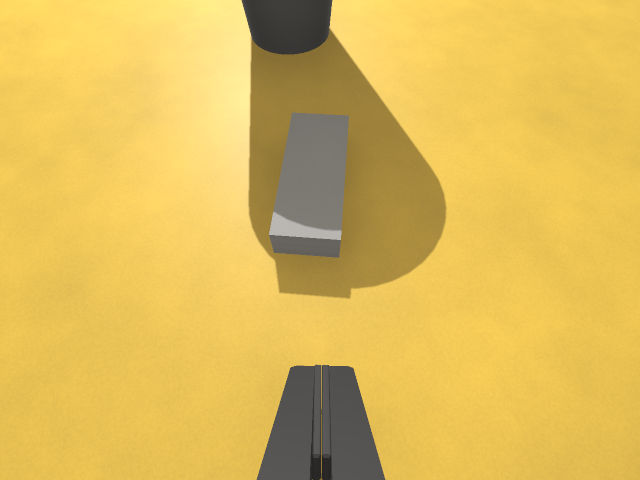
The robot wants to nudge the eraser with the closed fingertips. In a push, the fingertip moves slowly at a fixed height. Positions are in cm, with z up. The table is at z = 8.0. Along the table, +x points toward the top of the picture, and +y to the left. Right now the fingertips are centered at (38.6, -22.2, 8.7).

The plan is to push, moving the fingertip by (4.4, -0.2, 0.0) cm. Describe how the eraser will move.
It slides along with almost no turn.

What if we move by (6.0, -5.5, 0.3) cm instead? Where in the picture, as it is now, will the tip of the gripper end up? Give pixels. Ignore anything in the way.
(474, 194)

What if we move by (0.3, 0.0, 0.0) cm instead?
(321, 364)

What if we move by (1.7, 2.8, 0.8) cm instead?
(221, 307)
